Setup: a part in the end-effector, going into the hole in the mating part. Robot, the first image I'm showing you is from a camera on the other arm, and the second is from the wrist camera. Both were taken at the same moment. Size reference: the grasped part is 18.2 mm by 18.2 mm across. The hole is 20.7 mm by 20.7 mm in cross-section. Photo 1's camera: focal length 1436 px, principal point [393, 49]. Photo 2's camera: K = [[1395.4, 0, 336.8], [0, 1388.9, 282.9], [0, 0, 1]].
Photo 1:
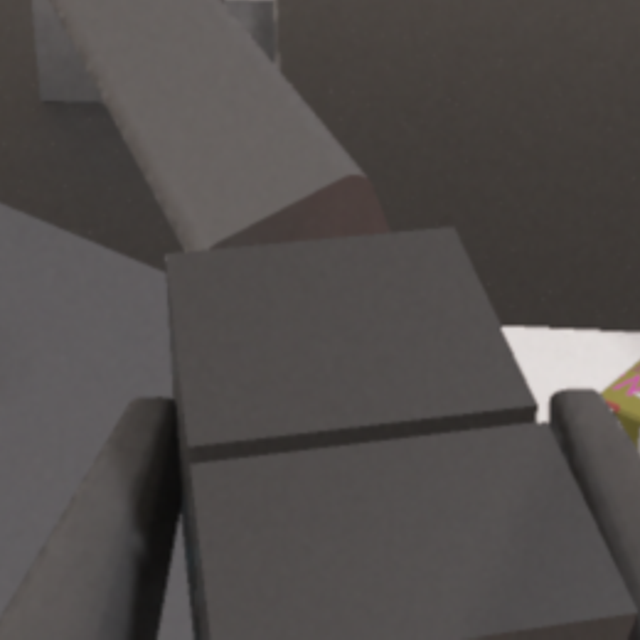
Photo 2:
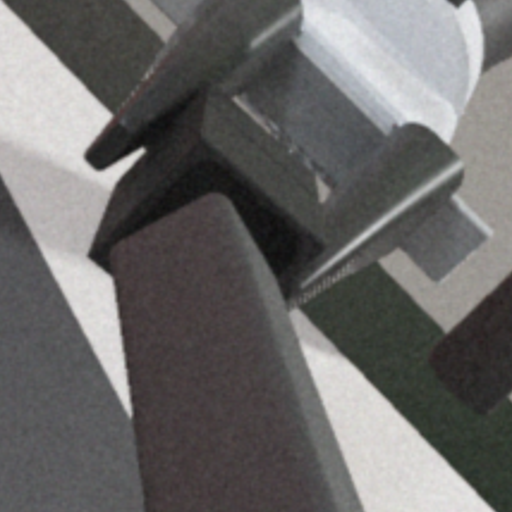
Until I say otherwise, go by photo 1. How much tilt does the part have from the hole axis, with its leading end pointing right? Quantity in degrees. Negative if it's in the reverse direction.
+10.9
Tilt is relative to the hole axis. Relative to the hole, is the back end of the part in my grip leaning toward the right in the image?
No
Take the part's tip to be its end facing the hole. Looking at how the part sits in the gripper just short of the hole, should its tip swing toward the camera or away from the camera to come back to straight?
Its tip should swing 2.9° toward the camera.
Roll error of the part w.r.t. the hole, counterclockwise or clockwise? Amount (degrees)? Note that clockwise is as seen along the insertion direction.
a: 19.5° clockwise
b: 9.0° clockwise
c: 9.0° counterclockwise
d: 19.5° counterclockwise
a
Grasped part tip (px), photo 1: [310, 280]
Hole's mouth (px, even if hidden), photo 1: [312, 358]
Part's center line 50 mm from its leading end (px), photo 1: [175, 76]
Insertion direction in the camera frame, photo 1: [0.20, 0.39, -0.90]
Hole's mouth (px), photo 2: [207, 252]
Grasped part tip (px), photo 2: [194, 271]
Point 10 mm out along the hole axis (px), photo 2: [205, 273]
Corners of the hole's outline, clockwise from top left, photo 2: [201, 154], [308, 248], [213, 346], [106, 256]
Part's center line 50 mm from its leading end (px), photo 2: [247, 468]
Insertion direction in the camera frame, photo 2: [-0.06, -0.31, 0.95]
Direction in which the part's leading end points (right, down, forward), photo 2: [-0.20, -0.42, 0.88]
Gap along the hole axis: 12.7 mm
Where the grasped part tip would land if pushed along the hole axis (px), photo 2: [197, 244]
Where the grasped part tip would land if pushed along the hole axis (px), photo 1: [332, 356]
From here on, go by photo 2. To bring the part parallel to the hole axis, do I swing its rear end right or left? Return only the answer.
Left
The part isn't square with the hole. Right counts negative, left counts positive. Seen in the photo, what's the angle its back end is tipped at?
-9.5°
